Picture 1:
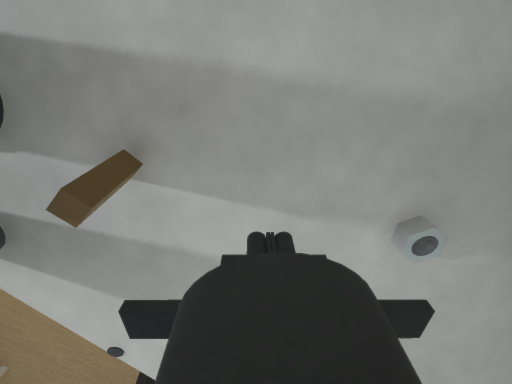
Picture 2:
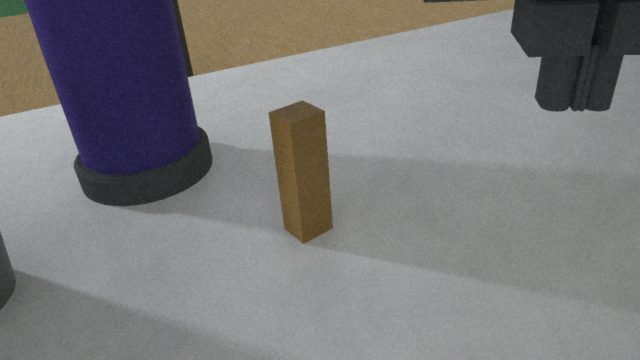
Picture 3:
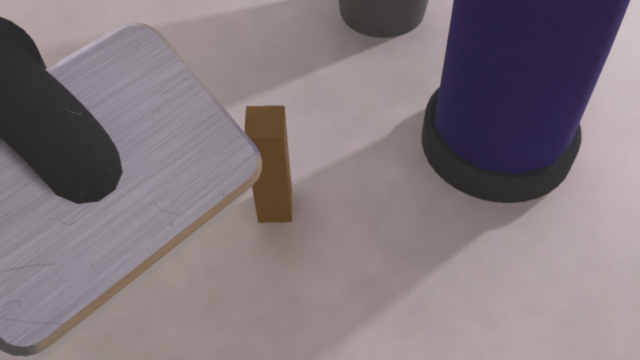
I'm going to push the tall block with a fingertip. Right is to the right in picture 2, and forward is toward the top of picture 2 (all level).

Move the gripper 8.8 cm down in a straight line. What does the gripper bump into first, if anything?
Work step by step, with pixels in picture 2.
Path of the gripper's tip: [571, 102] to [535, 264]
Height above the table: 8.3 cm to -0.6 cm
After 8.4 cm, a finger hits the table at [536, 245].
Answer: The table
